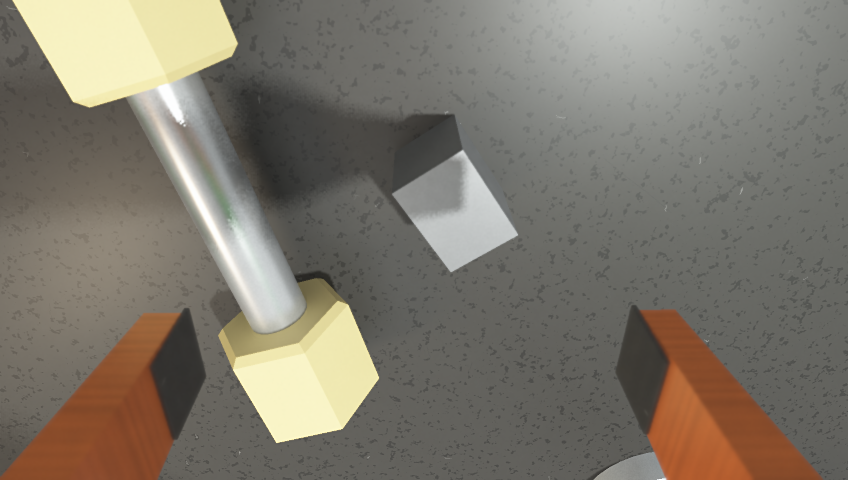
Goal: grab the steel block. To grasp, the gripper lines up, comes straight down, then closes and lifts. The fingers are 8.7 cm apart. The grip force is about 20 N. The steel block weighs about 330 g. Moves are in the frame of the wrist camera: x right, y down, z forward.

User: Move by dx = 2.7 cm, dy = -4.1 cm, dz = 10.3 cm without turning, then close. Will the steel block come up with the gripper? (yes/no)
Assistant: yes

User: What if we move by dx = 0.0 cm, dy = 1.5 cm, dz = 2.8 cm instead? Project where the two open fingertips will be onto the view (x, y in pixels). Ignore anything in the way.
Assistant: (243, 380) and (583, 377)

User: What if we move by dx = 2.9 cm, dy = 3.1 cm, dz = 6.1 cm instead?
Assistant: (368, 405) and (643, 402)
